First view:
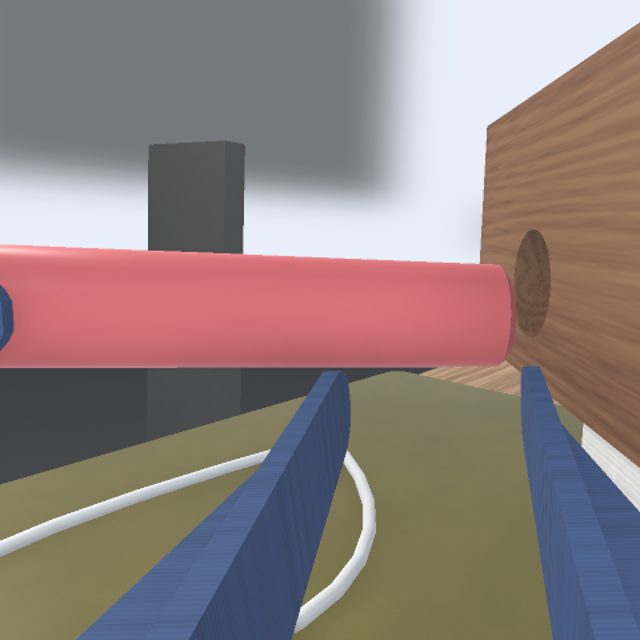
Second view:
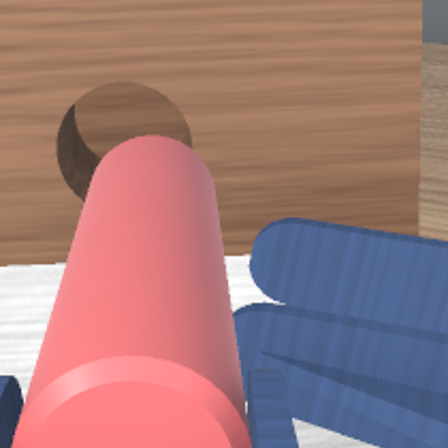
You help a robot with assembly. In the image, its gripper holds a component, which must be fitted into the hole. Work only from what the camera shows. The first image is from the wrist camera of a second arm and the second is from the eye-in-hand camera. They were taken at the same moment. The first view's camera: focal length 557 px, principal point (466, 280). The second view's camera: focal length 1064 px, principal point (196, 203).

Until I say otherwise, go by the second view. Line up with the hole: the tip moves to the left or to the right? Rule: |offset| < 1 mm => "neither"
left

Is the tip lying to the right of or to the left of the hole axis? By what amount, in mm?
right, 6 mm

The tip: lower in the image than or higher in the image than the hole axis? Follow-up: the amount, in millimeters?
lower, 8 mm

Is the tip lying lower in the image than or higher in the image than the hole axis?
lower

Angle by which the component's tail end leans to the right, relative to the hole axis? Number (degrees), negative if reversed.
0
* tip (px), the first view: (502, 315)
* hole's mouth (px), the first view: (530, 283)
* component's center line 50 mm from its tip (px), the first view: (307, 311)
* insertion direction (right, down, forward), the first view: [0.97, 0.03, 0.22]
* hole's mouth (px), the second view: (124, 149)
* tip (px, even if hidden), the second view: (152, 194)
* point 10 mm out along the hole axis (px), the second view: (122, 159)
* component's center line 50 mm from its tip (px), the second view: (146, 271)
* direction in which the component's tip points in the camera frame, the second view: [-0.02, -0.27, 0.96]
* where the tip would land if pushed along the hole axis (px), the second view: (153, 183)
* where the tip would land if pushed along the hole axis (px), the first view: (535, 316)
